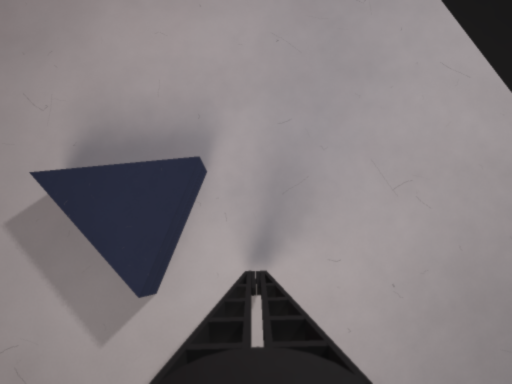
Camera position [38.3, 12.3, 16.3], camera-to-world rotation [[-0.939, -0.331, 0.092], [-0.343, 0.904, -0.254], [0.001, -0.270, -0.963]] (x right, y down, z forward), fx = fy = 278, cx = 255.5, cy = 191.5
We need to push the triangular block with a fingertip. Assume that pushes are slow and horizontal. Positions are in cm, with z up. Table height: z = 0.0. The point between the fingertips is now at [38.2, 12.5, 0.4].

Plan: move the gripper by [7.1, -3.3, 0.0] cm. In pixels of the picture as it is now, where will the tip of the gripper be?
[163, 179]

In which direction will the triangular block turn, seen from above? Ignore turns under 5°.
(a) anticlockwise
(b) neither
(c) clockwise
a
